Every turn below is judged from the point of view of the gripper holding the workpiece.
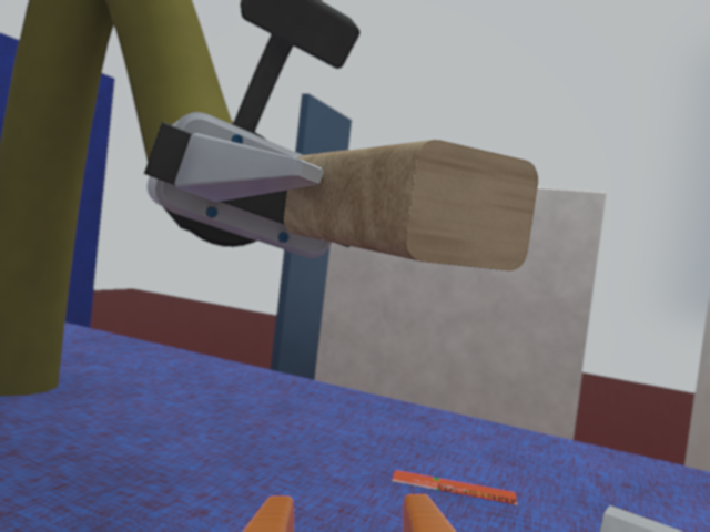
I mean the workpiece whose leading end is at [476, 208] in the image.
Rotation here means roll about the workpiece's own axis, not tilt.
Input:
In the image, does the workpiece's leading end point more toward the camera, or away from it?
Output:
toward
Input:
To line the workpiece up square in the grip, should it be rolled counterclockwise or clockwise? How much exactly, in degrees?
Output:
counterclockwise, 12°
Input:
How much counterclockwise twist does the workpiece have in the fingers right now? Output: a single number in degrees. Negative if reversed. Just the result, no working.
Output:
-12
